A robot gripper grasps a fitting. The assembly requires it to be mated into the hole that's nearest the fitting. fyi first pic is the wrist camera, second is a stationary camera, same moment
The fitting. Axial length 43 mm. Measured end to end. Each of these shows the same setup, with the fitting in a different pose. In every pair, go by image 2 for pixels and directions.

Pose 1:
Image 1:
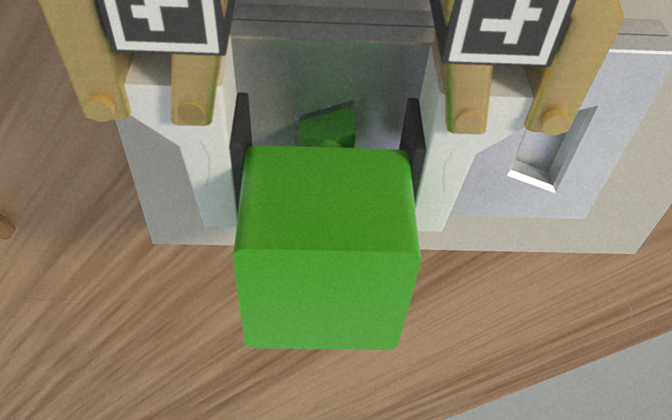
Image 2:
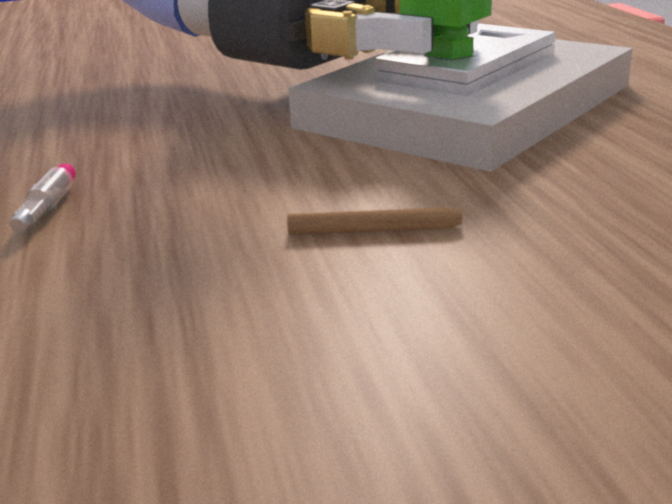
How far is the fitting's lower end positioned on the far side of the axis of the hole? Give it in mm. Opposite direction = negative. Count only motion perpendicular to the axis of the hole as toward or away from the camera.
0.0

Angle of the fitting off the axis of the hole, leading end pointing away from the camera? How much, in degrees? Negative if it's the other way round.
0

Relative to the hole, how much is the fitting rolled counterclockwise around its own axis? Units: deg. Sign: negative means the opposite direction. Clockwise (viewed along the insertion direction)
0

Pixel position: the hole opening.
(445, 55)

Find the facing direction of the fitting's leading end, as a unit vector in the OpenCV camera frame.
[0.05, 0.89, 0.45]

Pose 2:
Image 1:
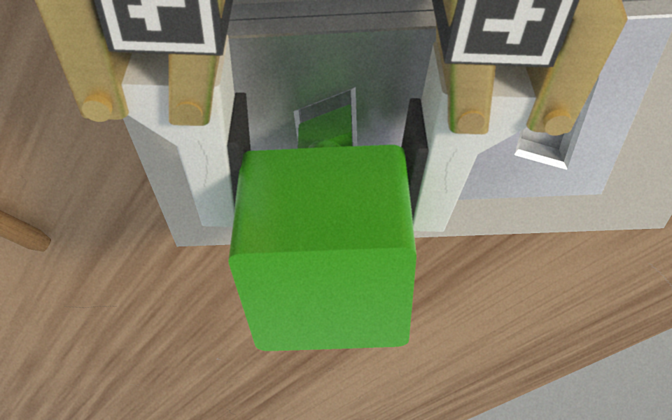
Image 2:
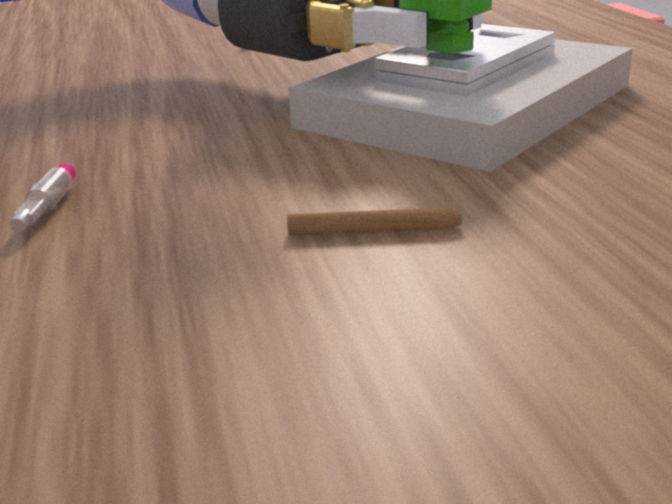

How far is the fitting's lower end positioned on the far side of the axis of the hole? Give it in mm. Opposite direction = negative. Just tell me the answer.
0.0

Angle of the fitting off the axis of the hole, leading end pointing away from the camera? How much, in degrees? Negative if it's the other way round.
0

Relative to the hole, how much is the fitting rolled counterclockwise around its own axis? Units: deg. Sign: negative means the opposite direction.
0

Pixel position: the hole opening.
(445, 55)

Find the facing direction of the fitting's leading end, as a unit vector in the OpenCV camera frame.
[0.05, 0.89, 0.45]

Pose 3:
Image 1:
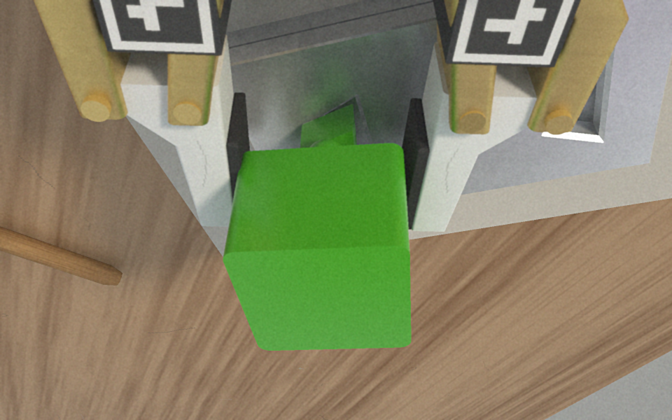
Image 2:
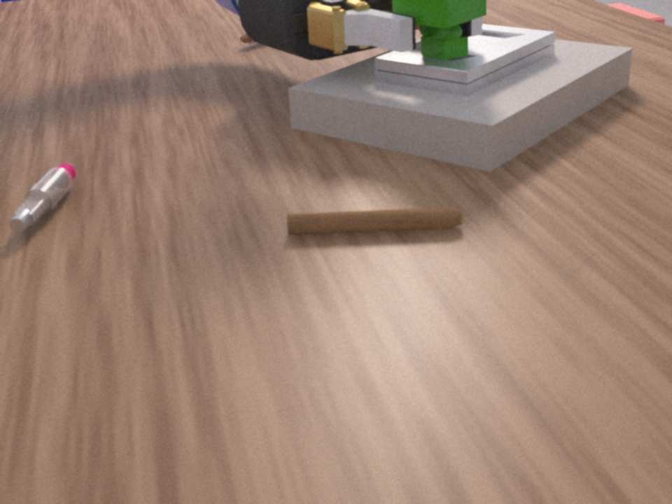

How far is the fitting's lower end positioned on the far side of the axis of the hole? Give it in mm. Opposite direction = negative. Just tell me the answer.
-1.2

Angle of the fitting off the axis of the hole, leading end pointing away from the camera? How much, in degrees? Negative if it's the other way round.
+1

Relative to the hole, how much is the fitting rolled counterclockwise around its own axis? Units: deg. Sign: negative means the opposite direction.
-9

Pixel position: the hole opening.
(445, 55)

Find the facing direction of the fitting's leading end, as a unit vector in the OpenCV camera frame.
[0.08, 0.88, 0.46]

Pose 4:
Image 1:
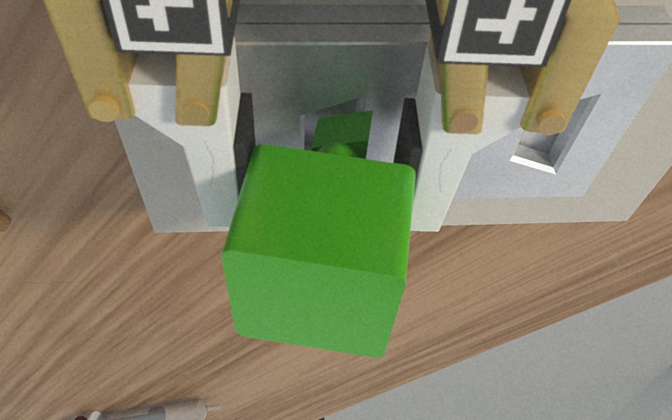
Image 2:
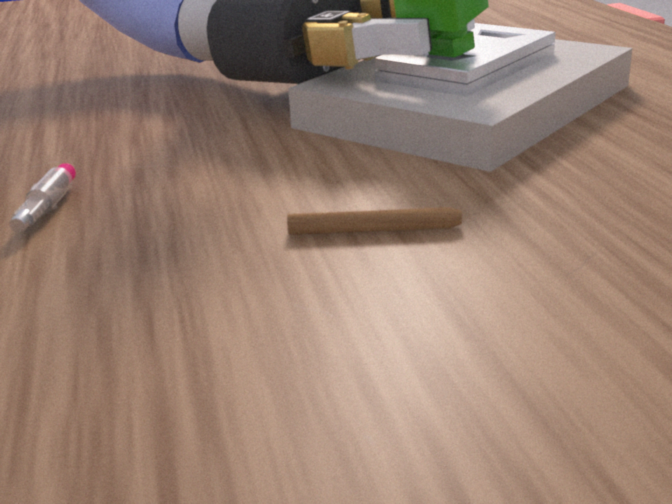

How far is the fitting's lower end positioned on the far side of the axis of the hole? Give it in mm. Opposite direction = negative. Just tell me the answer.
+2.5

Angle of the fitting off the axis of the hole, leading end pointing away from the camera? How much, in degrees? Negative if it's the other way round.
+10

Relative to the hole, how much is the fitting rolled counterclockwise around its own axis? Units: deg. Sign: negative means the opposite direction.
0

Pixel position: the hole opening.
(445, 55)

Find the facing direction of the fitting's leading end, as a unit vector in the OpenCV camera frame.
[0.19, 0.80, 0.57]

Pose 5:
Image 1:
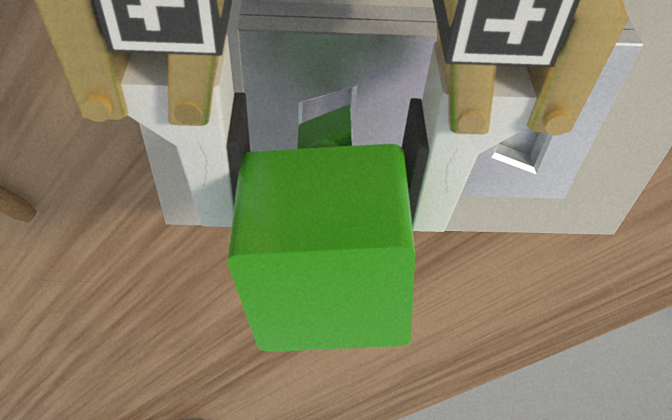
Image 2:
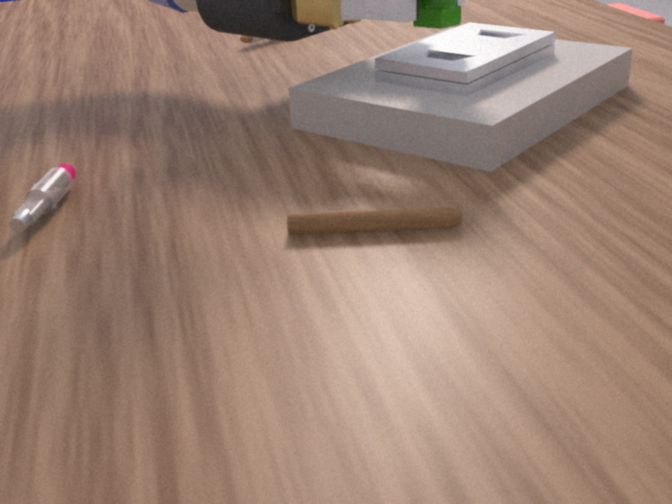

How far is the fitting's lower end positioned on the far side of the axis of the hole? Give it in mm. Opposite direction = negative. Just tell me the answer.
+4.3

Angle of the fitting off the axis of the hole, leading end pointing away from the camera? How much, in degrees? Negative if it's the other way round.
0

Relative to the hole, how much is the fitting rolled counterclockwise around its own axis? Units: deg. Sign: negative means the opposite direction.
+7

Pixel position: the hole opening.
(445, 55)

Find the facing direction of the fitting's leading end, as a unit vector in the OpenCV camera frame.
[0.05, 0.89, 0.45]
